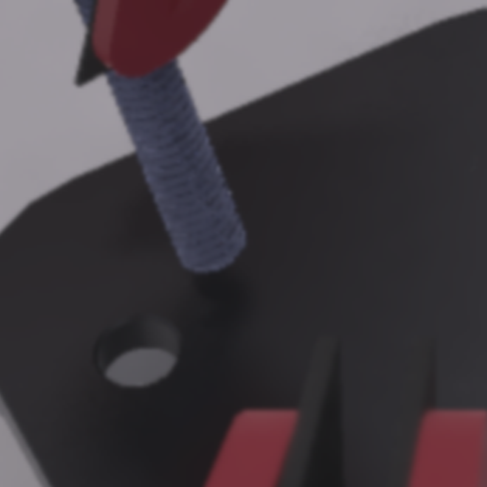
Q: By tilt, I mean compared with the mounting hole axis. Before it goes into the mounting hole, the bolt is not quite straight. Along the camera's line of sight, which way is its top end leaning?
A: Away from the camera
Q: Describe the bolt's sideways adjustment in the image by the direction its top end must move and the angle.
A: Right, 11°
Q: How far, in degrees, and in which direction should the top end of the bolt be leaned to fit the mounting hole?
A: 11° to the right
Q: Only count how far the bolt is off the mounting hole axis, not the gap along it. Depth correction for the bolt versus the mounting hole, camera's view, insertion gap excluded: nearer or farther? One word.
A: nearer
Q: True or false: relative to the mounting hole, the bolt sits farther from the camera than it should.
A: True
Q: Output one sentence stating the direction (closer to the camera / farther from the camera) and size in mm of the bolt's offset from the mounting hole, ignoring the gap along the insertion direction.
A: The bolt is 8.4 mm farther from the camera.
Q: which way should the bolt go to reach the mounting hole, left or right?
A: left
